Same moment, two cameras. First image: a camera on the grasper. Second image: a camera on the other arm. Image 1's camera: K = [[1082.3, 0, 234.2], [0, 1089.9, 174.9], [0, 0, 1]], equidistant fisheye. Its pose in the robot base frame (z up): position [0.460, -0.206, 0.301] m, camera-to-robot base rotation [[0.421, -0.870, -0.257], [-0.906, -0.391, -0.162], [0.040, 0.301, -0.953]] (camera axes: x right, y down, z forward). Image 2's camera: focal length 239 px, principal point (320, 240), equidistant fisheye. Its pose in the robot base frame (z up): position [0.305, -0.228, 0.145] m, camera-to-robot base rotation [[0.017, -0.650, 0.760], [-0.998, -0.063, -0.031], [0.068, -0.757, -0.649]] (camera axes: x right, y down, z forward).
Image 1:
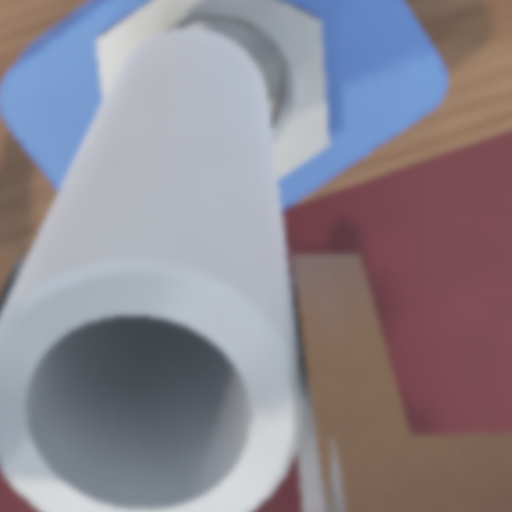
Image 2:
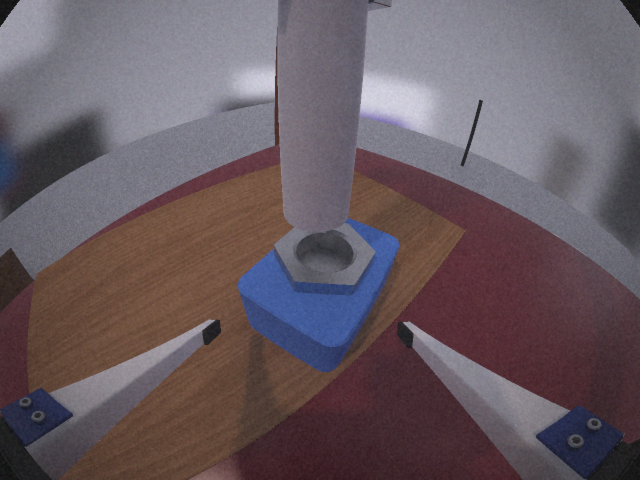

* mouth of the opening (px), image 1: (214, 93)
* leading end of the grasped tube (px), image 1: (188, 105)
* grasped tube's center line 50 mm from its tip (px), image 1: (176, 177)
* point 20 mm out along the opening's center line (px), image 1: (216, 114)
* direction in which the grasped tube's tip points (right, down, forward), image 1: [0.00, -0.30, 0.95]
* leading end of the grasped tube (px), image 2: (316, 211)
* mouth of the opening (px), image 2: (325, 248)
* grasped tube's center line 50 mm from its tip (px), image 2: (319, 115)
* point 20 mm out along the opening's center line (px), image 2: (328, 220)
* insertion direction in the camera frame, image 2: [-0.07, 0.76, 0.65]
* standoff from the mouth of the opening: 25.3 mm
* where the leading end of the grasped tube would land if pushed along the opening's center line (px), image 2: (313, 247)
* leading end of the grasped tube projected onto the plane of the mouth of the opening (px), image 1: (188, 80)

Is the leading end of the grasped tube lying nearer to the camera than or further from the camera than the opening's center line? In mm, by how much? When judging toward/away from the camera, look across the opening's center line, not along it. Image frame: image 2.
further, 0.2 mm

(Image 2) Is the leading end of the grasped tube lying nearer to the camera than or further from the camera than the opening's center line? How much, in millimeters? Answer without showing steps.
further, 0.2 mm

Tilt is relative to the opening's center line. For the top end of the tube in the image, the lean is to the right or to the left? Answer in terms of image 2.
left

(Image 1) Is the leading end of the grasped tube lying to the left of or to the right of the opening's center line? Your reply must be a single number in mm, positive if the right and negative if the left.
-6.0

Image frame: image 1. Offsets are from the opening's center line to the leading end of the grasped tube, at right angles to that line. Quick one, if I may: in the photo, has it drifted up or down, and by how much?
Up, 3.3 mm

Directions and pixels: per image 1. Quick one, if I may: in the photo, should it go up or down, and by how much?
Down, 3.3 mm
